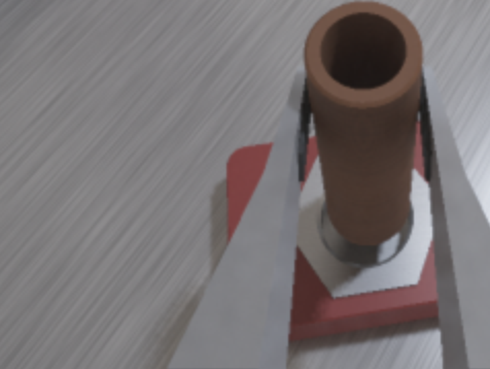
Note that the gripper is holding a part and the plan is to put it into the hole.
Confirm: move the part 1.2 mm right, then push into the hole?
No. That move goes the wrong way. Move the part 1.2 mm left. Then slide it straight in.
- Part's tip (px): [368, 200]
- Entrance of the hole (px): [365, 215]
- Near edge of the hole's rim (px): [366, 263]
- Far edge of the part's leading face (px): [366, 159]
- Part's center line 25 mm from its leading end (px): [367, 169]
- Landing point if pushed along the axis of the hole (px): [368, 215]
